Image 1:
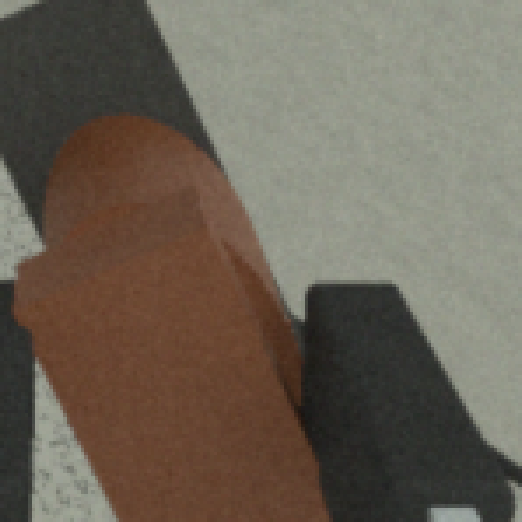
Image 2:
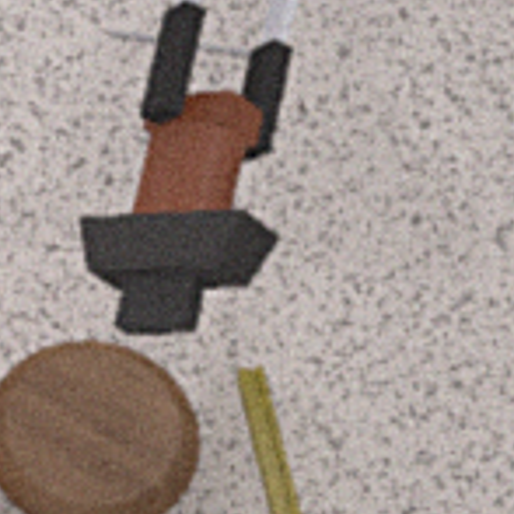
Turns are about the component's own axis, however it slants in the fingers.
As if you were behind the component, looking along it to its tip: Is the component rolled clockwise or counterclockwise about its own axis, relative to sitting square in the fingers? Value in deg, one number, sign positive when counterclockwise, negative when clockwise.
25.5

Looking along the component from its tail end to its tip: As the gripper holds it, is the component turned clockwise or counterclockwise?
counterclockwise
